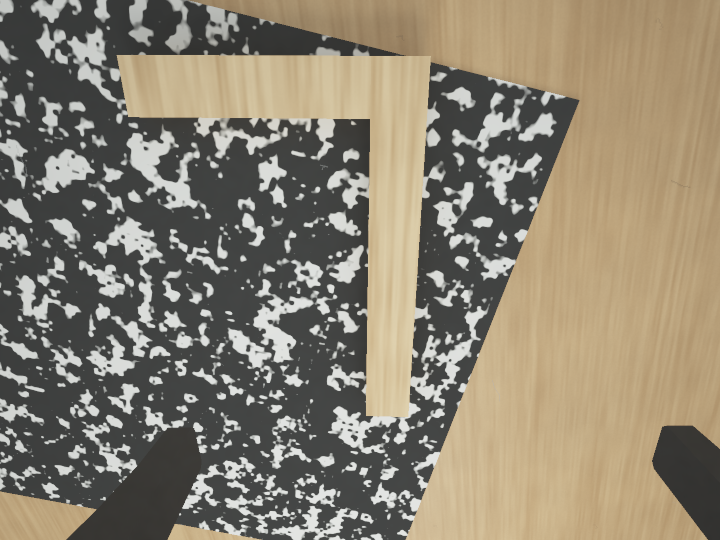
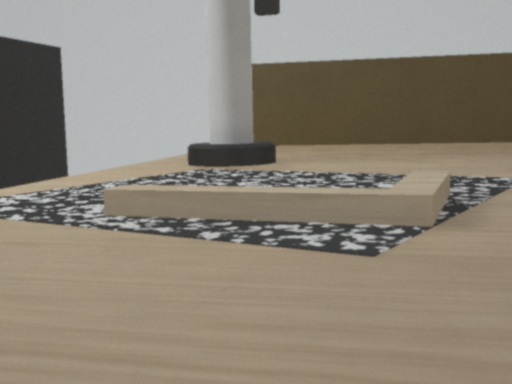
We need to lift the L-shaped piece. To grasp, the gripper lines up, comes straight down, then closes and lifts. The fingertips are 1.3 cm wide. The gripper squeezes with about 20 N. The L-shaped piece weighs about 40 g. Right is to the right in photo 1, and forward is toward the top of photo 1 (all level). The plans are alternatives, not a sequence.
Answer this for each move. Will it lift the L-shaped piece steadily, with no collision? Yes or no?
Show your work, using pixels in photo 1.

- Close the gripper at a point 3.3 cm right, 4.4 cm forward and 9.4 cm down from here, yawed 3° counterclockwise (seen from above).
Open fingertips: (353, 193) and (620, 173)
Their height above the table: 0.6 cm
Way in: clear.
The fingers overlap it by 0.7 cm from their tips.
Width at the pads: 2.0 cm
Once gripped, the pads press on it head-on.
Weight: about 40 g
Center of mass: (345, 203), 2.1 cm horizontally from the middle of where it's gripped
The pads can hold that.
Answer: Yes

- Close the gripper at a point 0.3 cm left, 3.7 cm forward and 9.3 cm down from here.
Open fingertips: (266, 204) and (526, 196)
Their height above the table: 0.7 cm
Way in: clear.
The fingers overlap it by 0.6 cm from their tips.
Width at the pads: 2.0 cm
Once gripped, the pads press on it head-on.
Weight: about 40 g
Center of mass: (345, 203), 2.0 cm horizontally from the middle of where it's gripped
The pads can hold that.
Answer: Yes

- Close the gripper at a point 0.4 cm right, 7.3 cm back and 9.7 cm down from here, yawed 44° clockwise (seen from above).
Open fingertips: (324, 351) and (471, 466)
Their height above the table: 0.3 cm
Way in: clear.
The fingers overlap it by 1.0 cm from their tips.
They only catch its edge, so the first finger pushes it aside.
Answer: No

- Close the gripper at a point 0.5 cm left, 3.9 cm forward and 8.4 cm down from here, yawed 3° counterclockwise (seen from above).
Open fingertips: (256, 211) and (530, 191)
Their height above the table: 1.6 cm
Way in: clear.
Between the pads: nothing. They close 0.3 cm short of it.
Answer: No

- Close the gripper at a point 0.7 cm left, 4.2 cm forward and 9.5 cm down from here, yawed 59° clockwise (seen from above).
Open fingertips: (310, 66) and (446, 288)
Their height above the table: 0.5 cm
Way in: a finger hits the L-shaped piece at (296, 55).
Answer: No

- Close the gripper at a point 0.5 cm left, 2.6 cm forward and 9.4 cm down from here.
Open fingertips: (264, 227) and (517, 222)
Their height above the table: 0.6 cm
Way in: clear.
The fingers overlap it by 0.7 cm from their tips.
Width at the pads: 2.0 cm
Once gripped, the pads press on it head-on.
Weight: about 40 g
Center of mass: (345, 203), 2.2 cm horizontally from the middle of where it's gripped
The pads can hold that.
Answer: Yes

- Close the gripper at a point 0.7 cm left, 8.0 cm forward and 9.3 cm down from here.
Open fingertips: (246, 88) and (533, 80)
Their height above the table: 0.7 cm
Way in: a finger hits the L-shaped piece at (231, 103).
Answer: No

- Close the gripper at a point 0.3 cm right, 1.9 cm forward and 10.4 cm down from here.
Open fingertips: (289, 238) and (526, 233)
Their height above the table: -0.4 cm
Way in: a finger hits the table at (541, 224).
Answer: No
